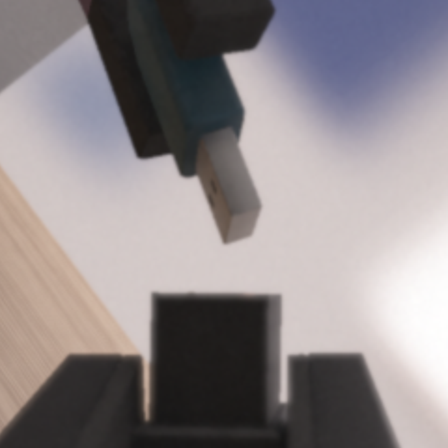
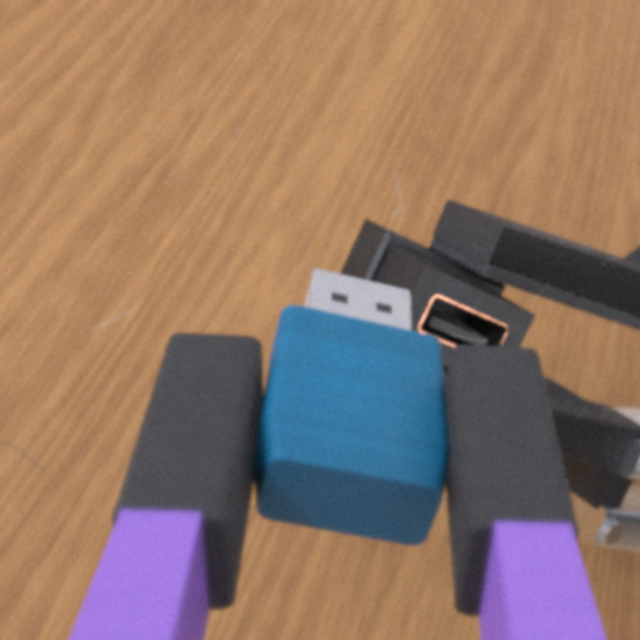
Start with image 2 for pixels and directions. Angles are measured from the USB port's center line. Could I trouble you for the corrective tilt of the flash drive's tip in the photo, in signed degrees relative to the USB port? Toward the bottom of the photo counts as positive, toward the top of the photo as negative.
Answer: +15°

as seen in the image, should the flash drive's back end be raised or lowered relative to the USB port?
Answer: it should be raised.

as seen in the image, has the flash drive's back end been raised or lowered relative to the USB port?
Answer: it's been lowered.

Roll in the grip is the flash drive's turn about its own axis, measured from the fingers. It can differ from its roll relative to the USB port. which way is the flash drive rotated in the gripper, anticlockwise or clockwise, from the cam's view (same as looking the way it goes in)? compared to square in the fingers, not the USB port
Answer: clockwise

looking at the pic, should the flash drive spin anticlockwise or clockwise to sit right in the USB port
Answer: clockwise

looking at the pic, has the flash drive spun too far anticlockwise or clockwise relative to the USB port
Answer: anticlockwise

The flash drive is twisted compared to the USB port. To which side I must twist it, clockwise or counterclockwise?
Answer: Clockwise

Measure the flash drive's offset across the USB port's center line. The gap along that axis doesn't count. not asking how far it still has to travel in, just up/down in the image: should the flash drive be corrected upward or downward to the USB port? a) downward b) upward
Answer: a

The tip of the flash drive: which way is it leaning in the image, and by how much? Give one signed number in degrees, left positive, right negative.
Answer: -19°

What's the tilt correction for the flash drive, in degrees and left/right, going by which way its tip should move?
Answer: 19° left

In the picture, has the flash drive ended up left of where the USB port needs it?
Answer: Yes
